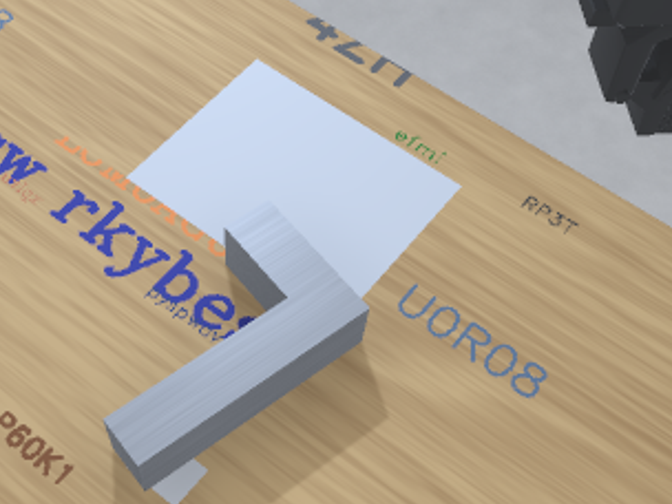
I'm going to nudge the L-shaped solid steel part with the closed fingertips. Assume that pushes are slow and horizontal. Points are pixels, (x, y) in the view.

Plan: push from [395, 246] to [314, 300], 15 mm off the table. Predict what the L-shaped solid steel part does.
It slides along with almost no turn.

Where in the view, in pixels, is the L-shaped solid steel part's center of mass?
[251, 345]
